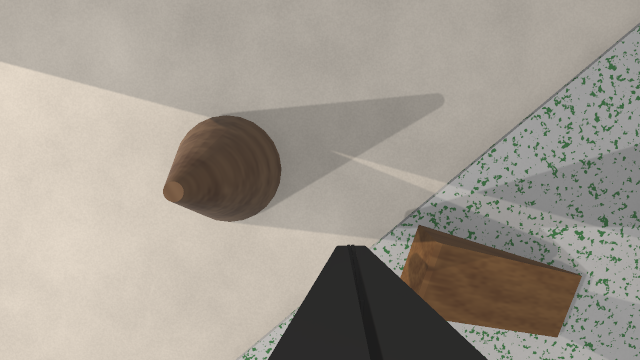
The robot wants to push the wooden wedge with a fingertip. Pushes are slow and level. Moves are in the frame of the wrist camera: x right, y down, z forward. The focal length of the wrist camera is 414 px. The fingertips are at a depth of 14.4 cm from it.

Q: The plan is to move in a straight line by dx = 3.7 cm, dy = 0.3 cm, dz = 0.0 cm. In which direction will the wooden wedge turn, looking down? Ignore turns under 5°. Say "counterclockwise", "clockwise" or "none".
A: clockwise
